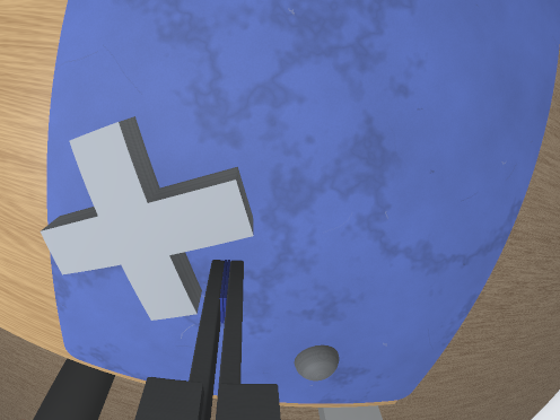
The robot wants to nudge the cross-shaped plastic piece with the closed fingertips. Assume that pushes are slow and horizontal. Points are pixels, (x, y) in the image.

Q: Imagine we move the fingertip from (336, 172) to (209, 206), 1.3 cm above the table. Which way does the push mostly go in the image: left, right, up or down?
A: left

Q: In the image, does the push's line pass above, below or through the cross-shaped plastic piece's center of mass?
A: Through it

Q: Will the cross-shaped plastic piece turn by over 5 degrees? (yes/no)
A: no
